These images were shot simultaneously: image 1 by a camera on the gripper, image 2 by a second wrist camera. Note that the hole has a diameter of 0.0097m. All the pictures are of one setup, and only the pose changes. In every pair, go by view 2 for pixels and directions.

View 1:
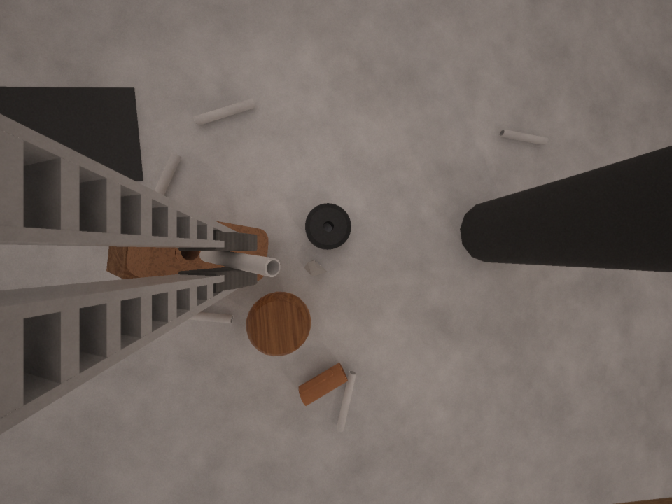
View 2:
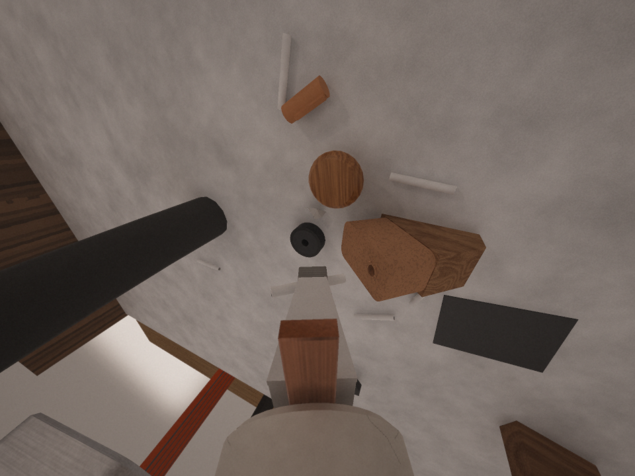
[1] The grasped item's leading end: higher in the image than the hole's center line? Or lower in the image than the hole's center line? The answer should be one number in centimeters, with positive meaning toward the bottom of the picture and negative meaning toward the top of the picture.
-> 0.2
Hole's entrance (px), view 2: [370, 270]
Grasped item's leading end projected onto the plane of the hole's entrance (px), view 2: [372, 272]
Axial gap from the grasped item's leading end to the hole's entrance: 2.5 cm

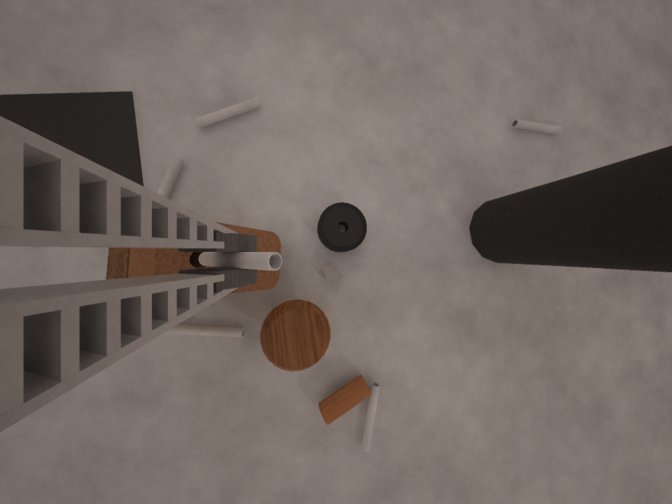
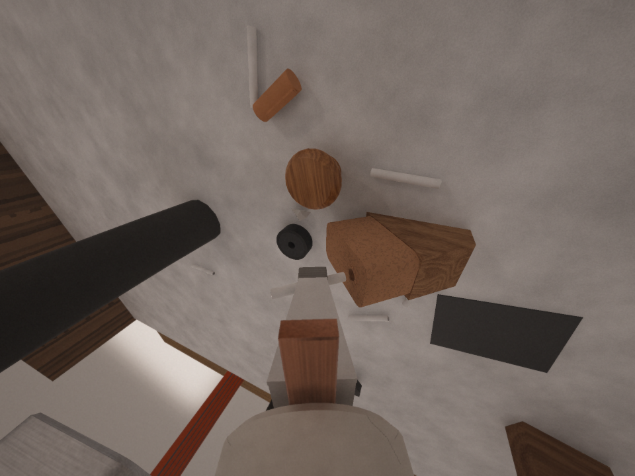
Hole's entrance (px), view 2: [351, 274]
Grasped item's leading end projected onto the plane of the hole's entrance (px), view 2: [350, 275]
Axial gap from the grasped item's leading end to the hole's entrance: 0.6 cm

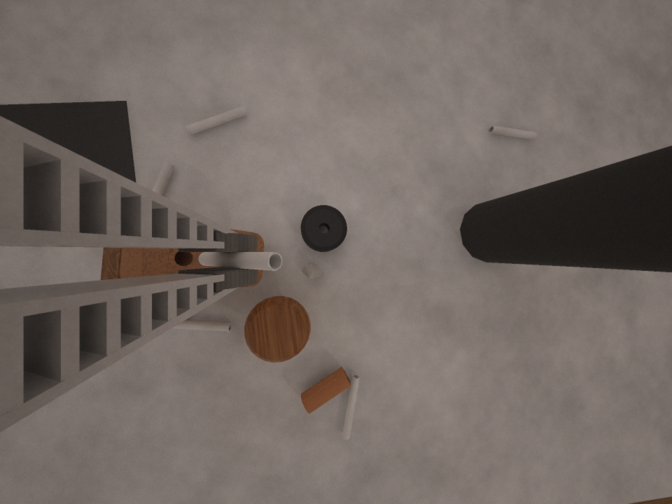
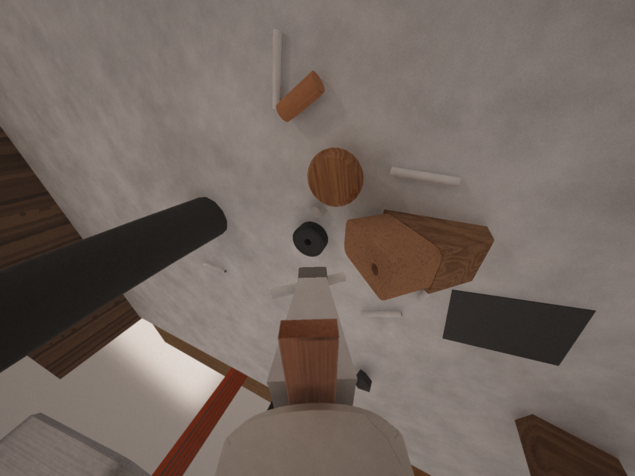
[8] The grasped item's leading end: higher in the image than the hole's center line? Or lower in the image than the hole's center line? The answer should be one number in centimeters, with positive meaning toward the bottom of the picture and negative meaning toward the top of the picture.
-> 0.0
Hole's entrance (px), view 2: [374, 269]
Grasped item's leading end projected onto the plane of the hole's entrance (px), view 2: [374, 269]
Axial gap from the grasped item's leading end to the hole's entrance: 2.7 cm

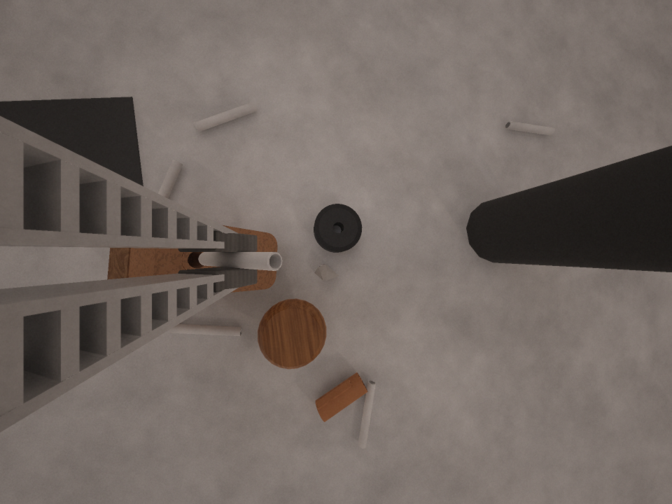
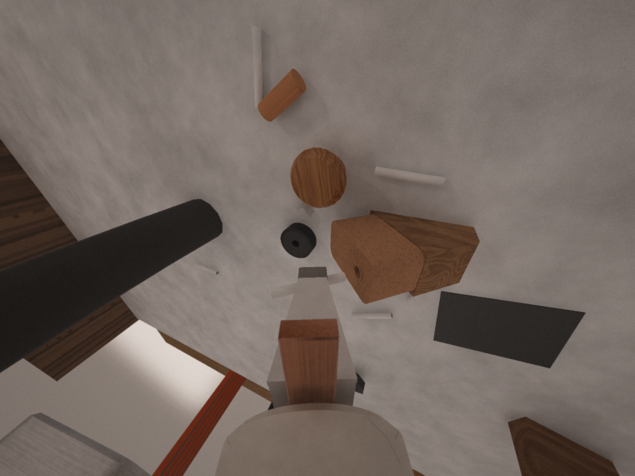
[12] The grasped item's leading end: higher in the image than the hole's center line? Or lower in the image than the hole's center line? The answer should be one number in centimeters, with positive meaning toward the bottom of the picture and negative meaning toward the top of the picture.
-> 0.1
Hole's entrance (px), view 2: [356, 272]
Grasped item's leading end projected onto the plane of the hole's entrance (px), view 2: [357, 273]
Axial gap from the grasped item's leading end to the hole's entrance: 1.1 cm
